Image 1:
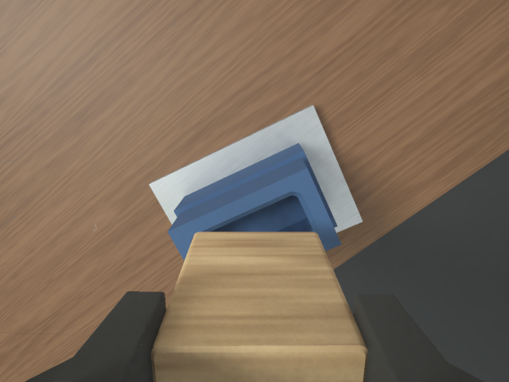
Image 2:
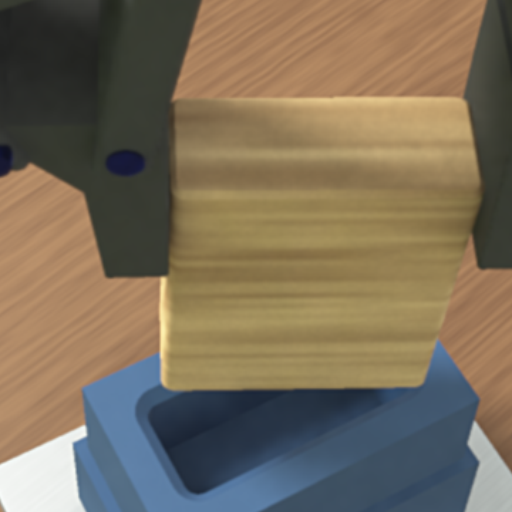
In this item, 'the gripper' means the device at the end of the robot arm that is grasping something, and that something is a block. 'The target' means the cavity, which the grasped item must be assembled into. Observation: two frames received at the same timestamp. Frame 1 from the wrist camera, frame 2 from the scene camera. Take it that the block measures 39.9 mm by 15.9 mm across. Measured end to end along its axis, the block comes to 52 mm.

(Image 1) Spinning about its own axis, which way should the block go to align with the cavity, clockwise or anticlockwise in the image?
It should go anticlockwise.

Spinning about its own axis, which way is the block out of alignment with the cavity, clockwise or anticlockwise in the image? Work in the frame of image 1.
It's out clockwise.

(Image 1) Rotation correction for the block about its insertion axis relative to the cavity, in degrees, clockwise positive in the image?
-26

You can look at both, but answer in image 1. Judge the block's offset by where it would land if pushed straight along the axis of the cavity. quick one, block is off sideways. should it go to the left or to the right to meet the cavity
to the left

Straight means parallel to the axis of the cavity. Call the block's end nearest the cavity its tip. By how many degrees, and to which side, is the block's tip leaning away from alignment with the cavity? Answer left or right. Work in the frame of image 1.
2 degrees, left

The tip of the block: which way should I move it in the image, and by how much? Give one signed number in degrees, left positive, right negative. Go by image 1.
-2°

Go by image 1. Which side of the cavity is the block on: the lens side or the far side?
the lens side

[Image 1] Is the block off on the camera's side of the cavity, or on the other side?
the camera's side
